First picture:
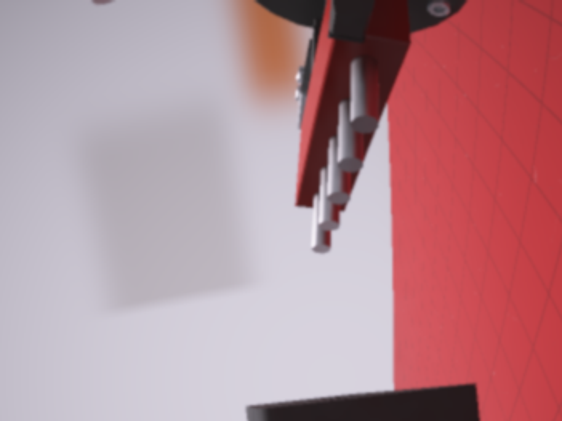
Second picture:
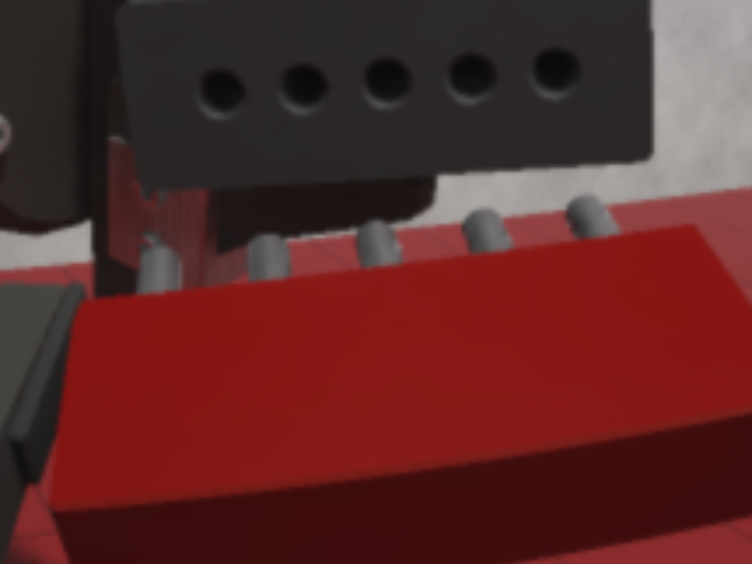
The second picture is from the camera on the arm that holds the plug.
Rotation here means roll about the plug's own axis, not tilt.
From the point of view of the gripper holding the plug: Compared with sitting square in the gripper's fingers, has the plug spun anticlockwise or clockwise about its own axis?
Anticlockwise
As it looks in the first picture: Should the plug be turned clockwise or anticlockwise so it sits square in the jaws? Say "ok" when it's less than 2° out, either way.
Anticlockwise
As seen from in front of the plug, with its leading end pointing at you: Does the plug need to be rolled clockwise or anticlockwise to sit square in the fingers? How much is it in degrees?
3° anticlockwise
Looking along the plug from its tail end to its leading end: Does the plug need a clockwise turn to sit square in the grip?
Yes
